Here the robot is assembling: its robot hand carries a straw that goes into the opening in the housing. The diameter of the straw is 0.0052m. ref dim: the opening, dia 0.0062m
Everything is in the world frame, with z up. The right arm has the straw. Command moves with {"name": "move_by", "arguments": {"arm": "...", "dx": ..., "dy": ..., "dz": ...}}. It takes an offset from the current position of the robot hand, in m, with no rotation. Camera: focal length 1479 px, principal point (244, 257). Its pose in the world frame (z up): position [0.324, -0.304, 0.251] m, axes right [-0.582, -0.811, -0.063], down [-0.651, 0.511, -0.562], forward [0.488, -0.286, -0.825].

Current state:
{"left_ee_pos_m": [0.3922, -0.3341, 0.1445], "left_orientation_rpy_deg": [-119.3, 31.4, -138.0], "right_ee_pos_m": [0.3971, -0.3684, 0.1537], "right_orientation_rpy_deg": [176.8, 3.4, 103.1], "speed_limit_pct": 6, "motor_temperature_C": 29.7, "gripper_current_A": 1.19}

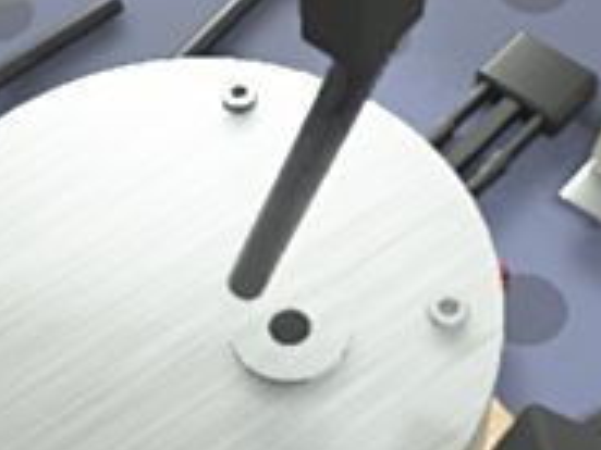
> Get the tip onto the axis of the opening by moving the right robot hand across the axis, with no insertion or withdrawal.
{"name": "move_by", "arguments": {"arm": "right", "dx": -0.0011, "dy": -0.0056, "dz": 0.0000}}

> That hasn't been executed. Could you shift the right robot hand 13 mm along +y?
{"name": "move_by", "arguments": {"arm": "right", "dx": 0.0000, "dy": 0.0130, "dz": 0.0000}}
